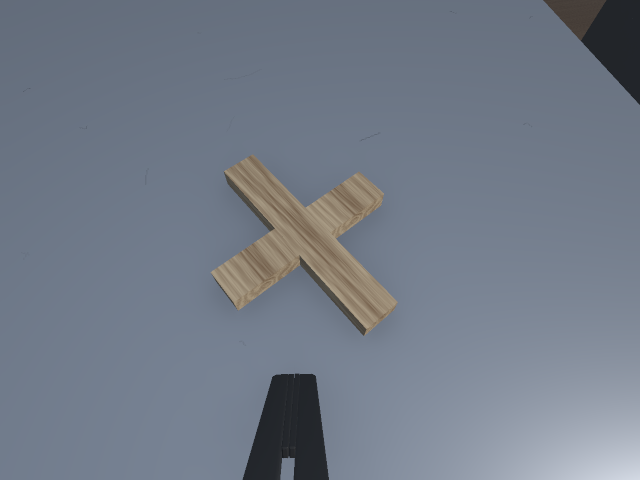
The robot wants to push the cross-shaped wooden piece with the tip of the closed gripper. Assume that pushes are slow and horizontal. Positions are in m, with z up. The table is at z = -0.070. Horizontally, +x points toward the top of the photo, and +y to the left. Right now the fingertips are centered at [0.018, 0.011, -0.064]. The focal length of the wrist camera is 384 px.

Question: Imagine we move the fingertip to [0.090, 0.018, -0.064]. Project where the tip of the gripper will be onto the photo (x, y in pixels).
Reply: [285, 234]

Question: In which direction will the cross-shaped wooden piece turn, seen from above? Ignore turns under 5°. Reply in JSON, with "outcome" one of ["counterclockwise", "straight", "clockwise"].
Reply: {"outcome": "clockwise"}
